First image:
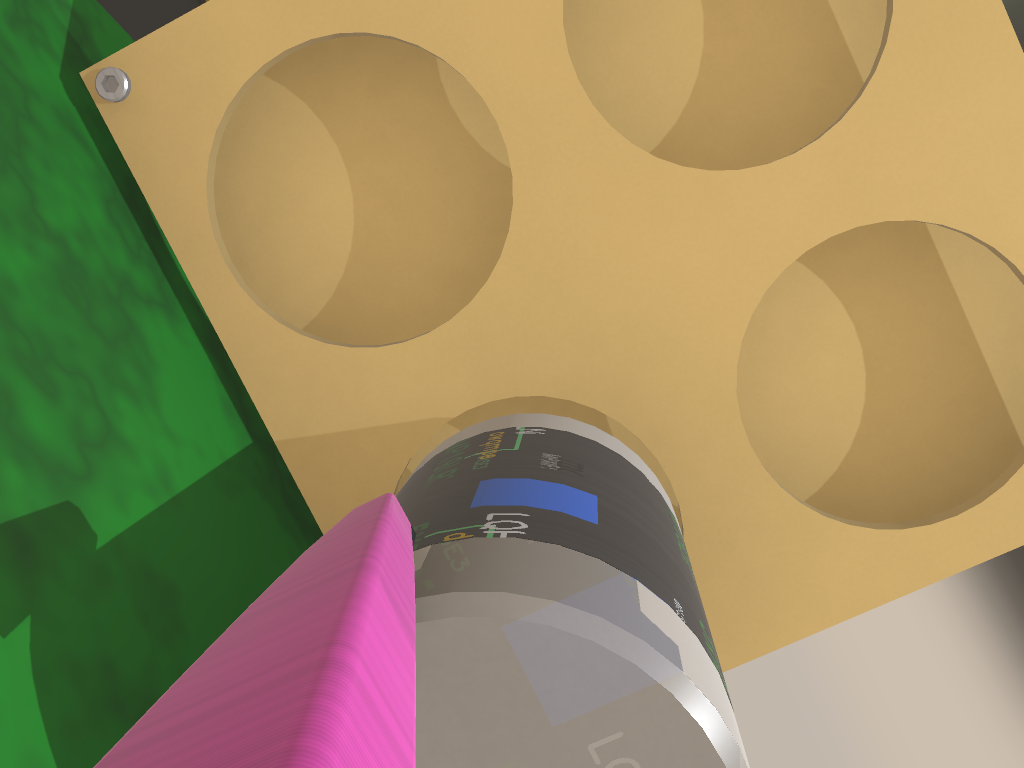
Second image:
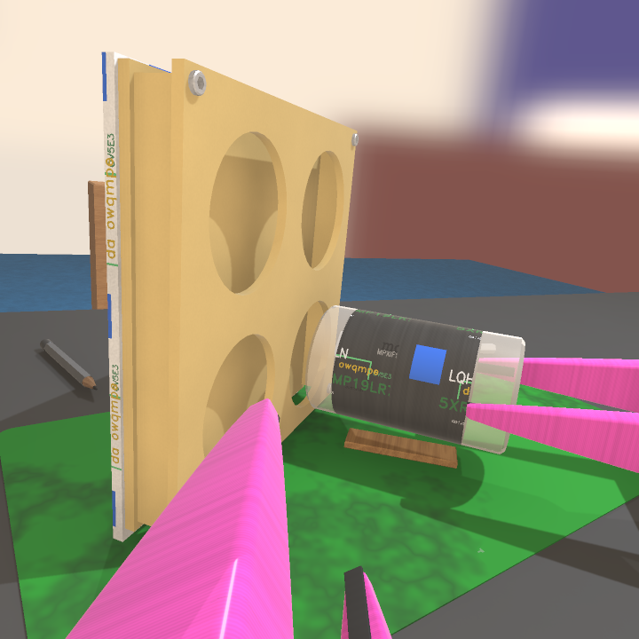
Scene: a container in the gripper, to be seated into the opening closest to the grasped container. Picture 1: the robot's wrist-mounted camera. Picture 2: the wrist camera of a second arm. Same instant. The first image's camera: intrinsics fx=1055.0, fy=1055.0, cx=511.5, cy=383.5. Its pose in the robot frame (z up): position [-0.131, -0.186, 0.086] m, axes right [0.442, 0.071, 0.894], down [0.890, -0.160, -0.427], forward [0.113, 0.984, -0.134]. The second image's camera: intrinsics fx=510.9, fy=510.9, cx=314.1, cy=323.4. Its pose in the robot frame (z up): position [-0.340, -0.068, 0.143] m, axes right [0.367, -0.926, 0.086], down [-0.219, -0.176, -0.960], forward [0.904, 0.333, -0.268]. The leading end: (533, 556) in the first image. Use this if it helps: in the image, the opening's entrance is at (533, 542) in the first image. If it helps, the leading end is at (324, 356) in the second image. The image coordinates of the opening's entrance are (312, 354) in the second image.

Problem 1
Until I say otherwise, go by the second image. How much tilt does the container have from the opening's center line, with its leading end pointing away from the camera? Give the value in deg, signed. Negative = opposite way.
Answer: 0
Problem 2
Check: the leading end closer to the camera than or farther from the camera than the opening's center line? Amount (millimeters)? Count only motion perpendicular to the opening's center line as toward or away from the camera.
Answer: Farther, 1 mm
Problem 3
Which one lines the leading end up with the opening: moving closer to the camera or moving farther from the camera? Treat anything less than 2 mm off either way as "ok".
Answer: ok
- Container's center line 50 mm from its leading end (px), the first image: (517, 656)
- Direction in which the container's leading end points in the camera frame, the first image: [0.07, -0.16, 0.98]
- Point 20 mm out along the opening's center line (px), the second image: (344, 361)
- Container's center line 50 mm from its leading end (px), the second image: (409, 374)
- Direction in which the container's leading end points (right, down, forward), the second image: [-0.93, -0.18, 0.33]
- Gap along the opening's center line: 7 mm
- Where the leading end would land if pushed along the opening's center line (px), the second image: (312, 353)
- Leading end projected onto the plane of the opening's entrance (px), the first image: (535, 544)
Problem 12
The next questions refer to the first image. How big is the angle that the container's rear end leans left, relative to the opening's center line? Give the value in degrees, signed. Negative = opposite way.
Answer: 0
